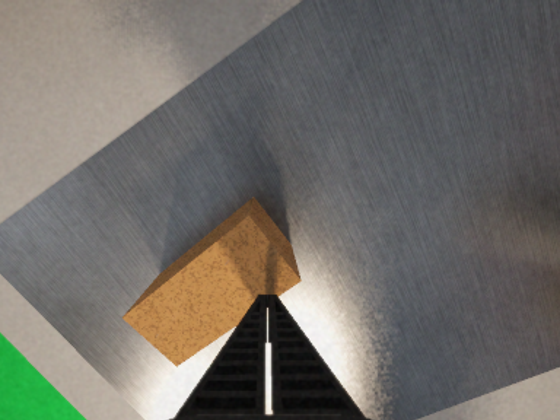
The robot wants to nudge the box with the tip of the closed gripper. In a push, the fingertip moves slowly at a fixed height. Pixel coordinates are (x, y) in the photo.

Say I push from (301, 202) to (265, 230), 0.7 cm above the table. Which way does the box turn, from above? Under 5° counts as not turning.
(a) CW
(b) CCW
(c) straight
c
